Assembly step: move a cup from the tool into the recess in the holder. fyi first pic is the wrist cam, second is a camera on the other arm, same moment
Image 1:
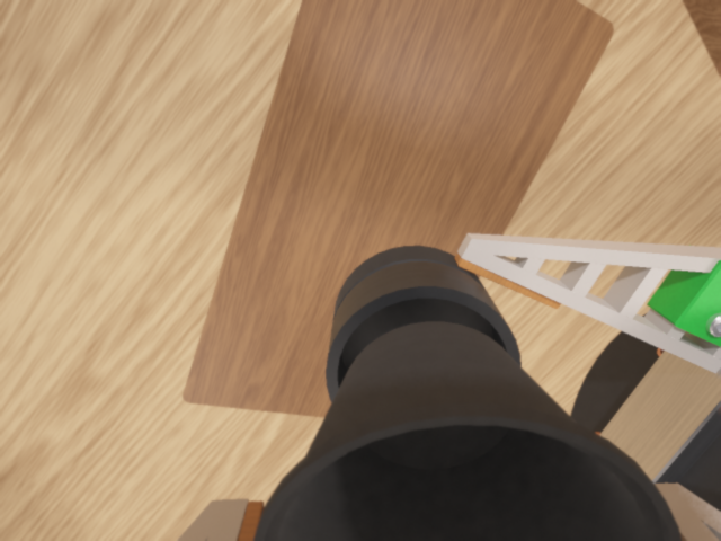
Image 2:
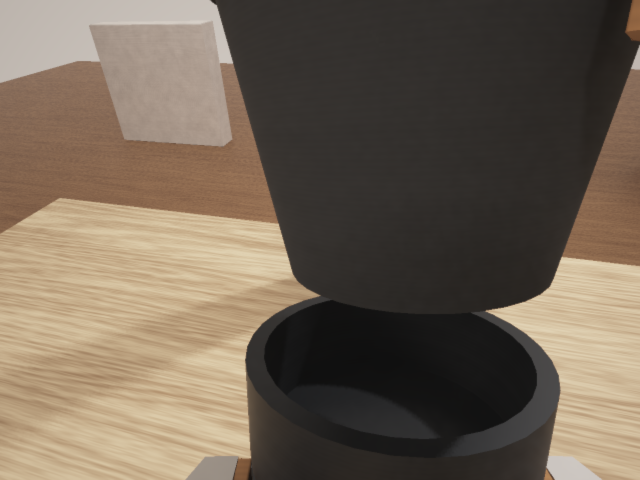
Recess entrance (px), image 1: (423, 377)
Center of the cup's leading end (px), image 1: (431, 400)
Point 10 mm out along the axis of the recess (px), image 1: (429, 407)
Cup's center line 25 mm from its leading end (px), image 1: (450, 521)
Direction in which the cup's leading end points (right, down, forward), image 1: [0.04, -0.38, 0.92]
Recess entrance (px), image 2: (393, 346)
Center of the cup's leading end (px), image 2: (414, 261)
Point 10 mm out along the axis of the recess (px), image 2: (397, 276)
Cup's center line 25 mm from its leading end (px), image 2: (418, 50)
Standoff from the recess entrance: 11.6 mm
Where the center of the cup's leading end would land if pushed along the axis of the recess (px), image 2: (409, 342)
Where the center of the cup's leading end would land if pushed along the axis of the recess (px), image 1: (423, 366)
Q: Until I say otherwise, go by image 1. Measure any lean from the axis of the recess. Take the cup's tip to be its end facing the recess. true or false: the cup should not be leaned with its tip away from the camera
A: false
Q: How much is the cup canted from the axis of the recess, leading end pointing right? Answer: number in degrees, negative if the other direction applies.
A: 2
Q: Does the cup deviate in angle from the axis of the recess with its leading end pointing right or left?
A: Right
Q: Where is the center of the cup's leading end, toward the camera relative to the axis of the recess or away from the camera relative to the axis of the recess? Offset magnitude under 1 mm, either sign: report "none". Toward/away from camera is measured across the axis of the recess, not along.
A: Toward
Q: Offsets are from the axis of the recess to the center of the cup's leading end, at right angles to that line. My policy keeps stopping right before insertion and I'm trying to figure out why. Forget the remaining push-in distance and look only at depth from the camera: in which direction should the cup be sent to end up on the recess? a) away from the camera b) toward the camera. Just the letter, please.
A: a
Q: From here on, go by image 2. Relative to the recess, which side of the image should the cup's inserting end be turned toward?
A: Left
